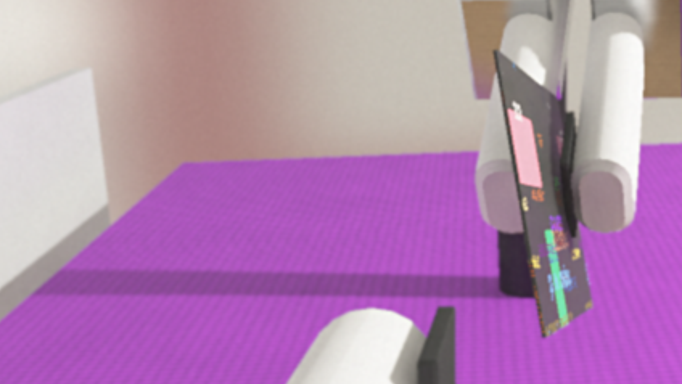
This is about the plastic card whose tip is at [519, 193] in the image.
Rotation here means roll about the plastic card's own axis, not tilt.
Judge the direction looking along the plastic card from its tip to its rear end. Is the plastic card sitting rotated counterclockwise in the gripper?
Yes
